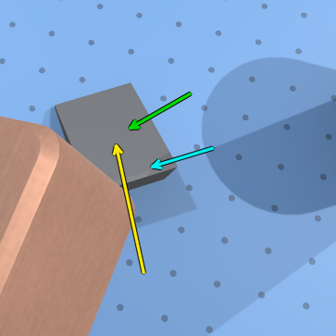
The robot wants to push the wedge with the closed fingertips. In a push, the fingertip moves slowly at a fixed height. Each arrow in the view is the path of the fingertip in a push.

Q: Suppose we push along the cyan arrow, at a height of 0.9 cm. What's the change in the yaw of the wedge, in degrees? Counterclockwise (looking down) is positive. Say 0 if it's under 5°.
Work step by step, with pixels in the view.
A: The push goes from [212, 148] to [152, 166].
In the view, it goes mostly left.
The center of mass is at [115, 150].
The push's line passes below the center of mass.
Pushing left, below the center of mass, turns it clockwise.
Answer: -19
